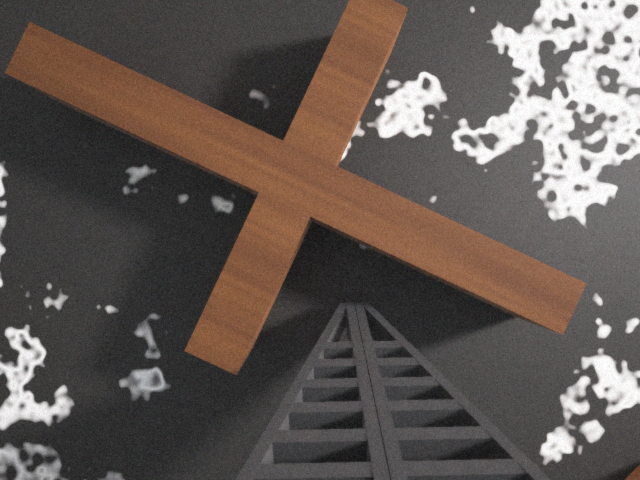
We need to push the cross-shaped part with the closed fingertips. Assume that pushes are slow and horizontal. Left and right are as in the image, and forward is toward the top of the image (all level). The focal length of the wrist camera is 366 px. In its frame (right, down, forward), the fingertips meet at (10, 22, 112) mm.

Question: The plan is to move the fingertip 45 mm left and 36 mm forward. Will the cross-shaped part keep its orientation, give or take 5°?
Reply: No.

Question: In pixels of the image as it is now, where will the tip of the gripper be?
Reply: (207, 194)

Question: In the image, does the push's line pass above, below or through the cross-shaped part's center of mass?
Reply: Below it
